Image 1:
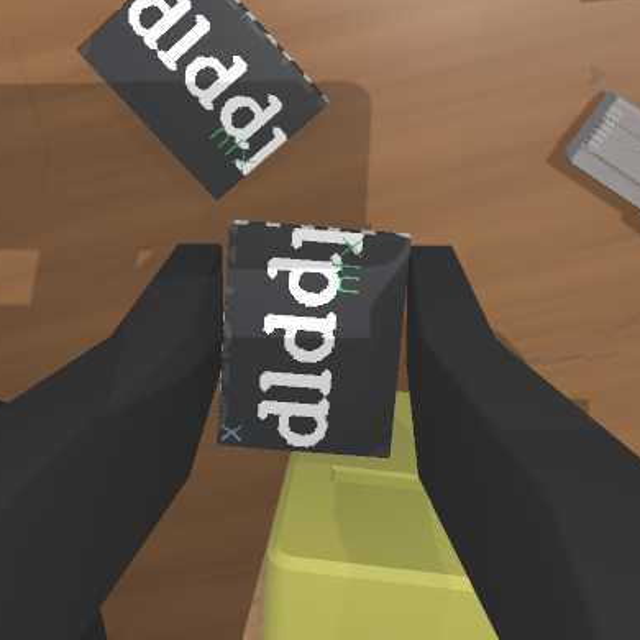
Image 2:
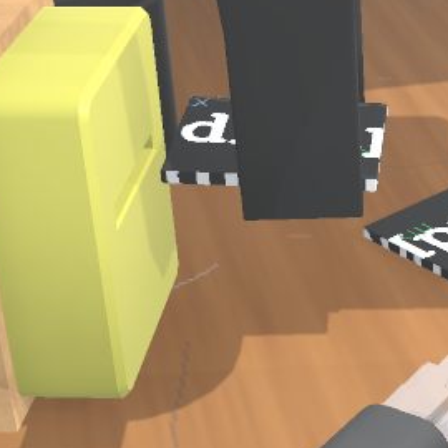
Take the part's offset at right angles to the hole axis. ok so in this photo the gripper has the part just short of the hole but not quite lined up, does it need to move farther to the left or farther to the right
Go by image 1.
farther to the right
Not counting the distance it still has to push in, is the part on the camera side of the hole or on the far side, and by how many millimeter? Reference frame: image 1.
On the far side, 2.0 mm.
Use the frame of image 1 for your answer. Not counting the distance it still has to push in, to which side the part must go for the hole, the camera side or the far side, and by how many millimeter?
To the camera side, 2.0 mm.
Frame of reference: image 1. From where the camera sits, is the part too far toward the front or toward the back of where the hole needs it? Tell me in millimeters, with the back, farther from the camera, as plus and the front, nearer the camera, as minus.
+2.0 mm
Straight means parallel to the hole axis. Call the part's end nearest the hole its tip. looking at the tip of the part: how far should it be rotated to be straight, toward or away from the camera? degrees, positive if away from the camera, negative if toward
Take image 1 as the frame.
+2°
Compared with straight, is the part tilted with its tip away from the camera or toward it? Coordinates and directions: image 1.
It's tilted with its tip toward the camera.
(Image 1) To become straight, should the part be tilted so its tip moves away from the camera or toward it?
It should be tilted so its tip moves away from the camera.
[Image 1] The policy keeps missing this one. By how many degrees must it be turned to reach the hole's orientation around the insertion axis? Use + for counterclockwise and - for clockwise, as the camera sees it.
-4°
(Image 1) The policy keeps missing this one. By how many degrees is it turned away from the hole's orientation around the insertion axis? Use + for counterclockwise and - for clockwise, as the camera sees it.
4°
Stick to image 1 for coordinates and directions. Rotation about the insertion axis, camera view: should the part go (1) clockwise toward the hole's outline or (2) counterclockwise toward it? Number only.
1
